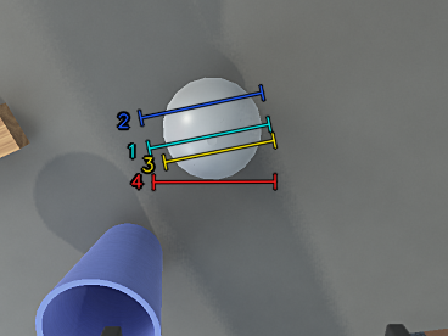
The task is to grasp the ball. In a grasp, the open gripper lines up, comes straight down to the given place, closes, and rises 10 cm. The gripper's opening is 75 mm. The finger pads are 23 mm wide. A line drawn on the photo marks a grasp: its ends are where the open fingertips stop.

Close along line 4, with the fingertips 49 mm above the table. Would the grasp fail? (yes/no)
yes
